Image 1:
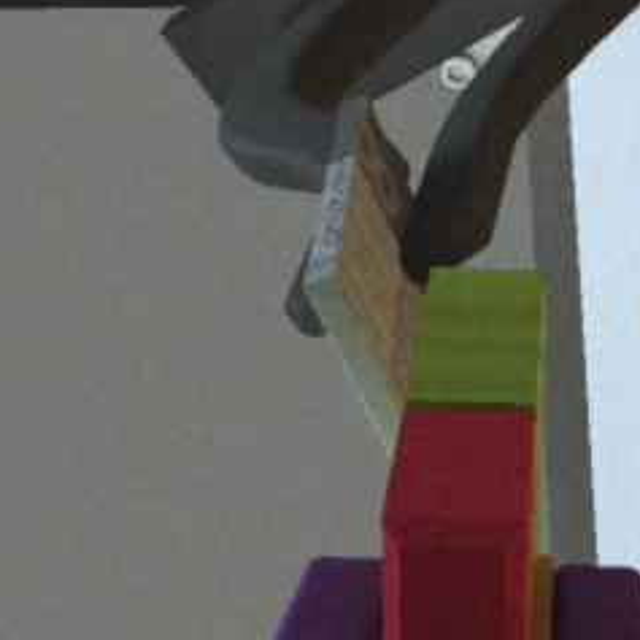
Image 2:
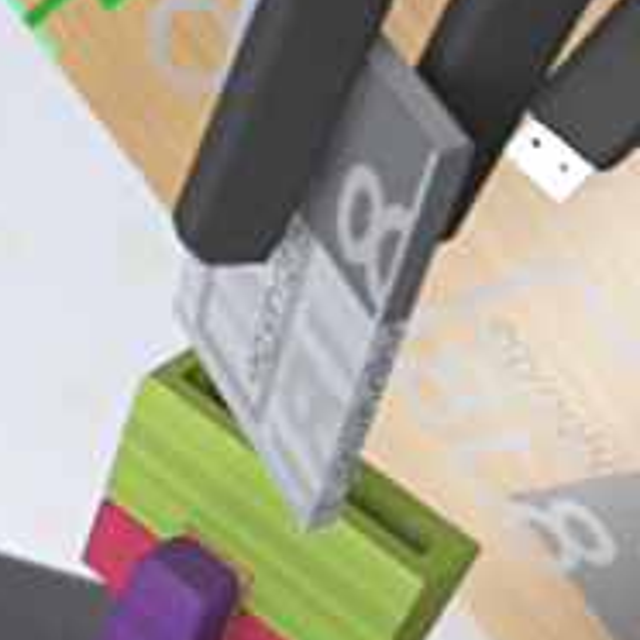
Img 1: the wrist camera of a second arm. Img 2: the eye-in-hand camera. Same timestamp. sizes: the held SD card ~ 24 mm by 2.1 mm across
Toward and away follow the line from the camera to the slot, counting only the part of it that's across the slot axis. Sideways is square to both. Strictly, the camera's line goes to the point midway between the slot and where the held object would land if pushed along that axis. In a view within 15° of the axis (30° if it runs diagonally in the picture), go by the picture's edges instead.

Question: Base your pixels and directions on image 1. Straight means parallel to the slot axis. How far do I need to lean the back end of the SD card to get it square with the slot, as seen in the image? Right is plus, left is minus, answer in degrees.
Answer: 4°
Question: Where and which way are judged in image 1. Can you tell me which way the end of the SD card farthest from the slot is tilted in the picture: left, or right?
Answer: Left
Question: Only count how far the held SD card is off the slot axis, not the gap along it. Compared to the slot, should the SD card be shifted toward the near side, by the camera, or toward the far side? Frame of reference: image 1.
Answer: Toward the near side, 3.2 mm.
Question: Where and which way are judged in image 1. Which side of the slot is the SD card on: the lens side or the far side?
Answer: the far side
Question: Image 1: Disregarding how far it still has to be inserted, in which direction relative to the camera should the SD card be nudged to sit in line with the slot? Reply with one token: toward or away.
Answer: toward
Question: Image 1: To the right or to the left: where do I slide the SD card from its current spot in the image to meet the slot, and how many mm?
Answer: To the right, 6.2 mm
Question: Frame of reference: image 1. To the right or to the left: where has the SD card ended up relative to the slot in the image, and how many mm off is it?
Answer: To the left, 6.2 mm
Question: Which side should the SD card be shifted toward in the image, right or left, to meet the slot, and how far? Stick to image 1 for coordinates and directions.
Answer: Right, 6.2 mm
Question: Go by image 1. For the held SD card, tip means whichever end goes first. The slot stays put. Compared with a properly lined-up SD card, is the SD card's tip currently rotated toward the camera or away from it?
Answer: The tip is rotated 3° toward the camera.
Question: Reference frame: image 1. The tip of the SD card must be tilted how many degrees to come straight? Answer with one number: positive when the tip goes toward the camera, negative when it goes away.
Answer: -3°
